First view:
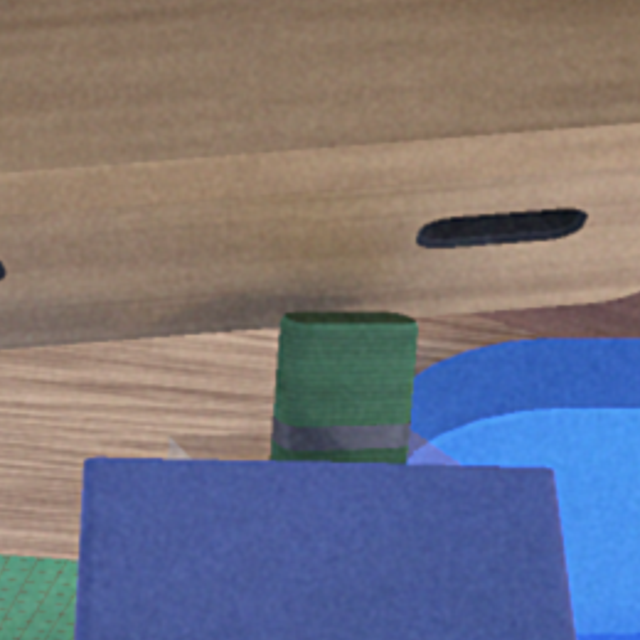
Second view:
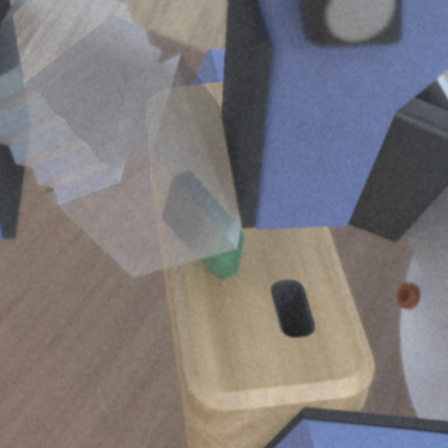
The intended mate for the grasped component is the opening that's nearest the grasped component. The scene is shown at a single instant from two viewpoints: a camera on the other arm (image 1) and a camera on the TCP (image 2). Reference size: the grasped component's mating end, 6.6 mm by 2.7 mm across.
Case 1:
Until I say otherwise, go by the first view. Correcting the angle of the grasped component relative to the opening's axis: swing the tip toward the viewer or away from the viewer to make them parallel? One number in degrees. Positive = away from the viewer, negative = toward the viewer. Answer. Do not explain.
31

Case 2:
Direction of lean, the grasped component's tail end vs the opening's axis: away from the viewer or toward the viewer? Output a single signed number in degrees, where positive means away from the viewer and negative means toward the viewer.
31

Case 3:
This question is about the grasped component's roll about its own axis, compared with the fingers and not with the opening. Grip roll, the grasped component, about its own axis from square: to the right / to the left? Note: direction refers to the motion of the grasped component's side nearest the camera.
right

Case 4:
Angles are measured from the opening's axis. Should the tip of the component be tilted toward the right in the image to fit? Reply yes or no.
no

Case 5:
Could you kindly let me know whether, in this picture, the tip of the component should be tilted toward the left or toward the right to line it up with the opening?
The tip should be tilted toward the left.

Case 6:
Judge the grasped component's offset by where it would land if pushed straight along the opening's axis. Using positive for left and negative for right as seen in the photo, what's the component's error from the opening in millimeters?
+7 mm

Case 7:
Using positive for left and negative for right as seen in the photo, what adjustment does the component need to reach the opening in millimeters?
-7 mm

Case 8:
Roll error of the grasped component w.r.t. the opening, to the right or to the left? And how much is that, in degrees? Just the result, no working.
right, 18 deg

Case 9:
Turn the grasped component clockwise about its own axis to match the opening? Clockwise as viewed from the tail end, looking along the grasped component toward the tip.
no

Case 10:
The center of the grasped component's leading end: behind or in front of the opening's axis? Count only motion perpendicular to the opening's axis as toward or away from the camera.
behind

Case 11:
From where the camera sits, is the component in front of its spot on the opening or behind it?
behind
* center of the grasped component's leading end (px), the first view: (349, 317)
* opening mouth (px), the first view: (501, 229)
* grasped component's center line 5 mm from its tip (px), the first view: (341, 420)
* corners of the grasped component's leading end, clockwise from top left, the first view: (274, 311), (401, 311), (426, 323), (294, 324)
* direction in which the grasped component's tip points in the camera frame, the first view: [0.06, -0.99, -0.15]
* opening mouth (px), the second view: (292, 307)
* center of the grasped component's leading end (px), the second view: (231, 255)
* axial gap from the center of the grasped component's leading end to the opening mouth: 2 mm
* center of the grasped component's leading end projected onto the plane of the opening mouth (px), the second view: (230, 265)
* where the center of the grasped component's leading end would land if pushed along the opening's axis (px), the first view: (345, 284)

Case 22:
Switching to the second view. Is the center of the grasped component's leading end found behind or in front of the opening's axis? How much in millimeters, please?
behind, 5 mm

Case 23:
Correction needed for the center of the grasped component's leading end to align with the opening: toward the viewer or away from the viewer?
toward
